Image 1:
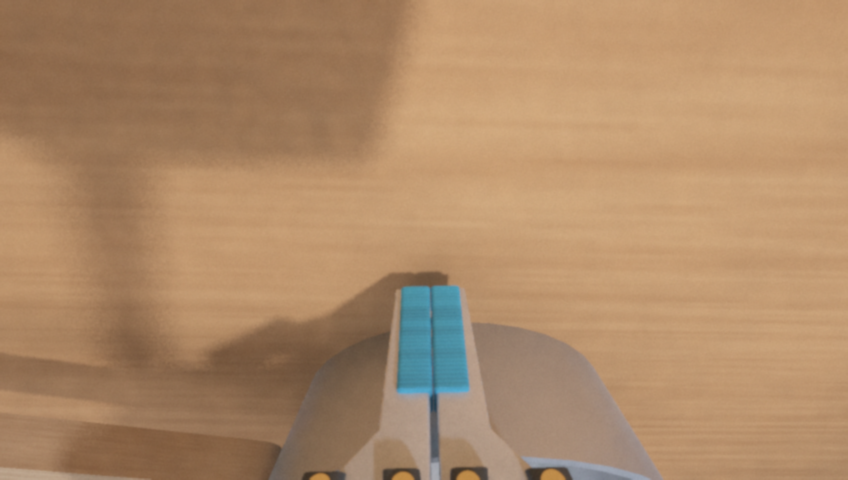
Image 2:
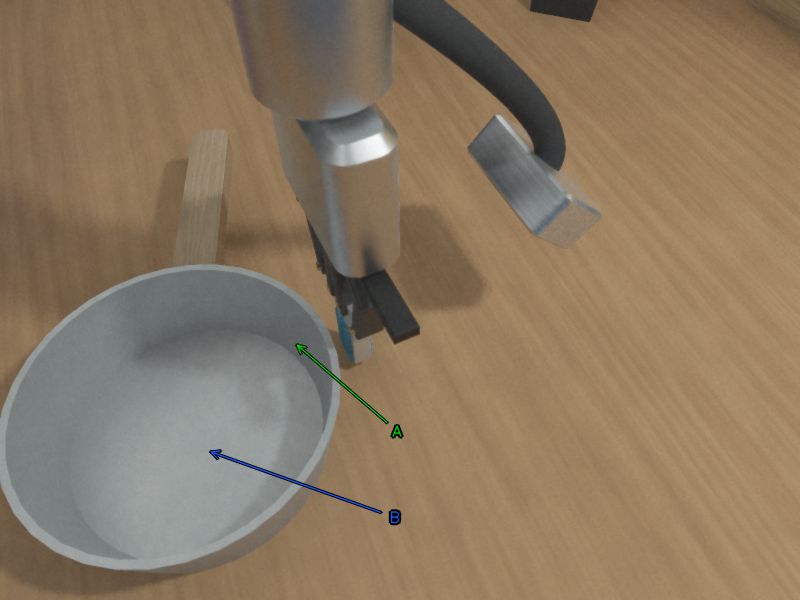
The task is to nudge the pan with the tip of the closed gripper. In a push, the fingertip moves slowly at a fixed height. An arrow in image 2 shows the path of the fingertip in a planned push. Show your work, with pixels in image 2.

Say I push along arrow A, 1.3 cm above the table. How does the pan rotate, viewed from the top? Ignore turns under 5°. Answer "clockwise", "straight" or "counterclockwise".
Center of mass: (194, 406)
Path: (387, 422) to (297, 345)
Looking along the push, its line passes 5.8 cm right of the center of mass.
Pushing on the right turns it counterclockwise.
Answer: counterclockwise
